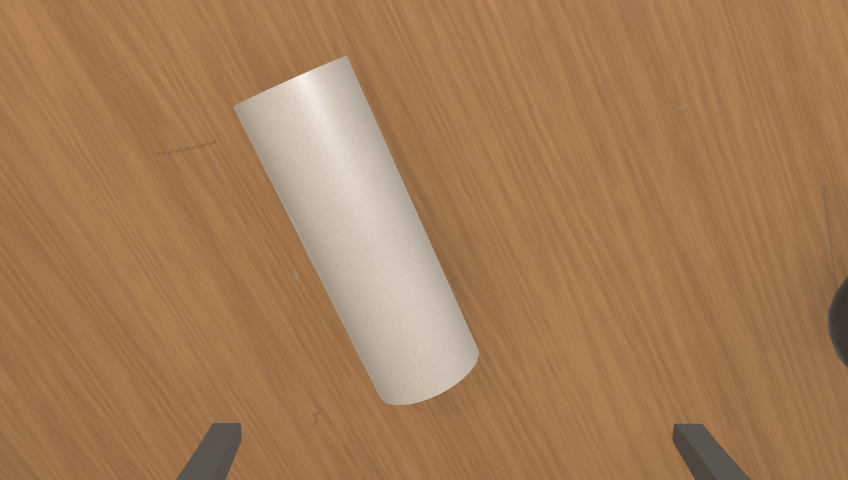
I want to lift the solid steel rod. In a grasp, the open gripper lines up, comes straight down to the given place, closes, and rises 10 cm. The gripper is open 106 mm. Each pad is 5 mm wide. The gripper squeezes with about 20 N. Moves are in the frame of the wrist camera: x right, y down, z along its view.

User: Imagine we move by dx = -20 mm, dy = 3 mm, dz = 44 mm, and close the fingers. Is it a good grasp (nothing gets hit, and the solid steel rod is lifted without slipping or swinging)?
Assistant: No
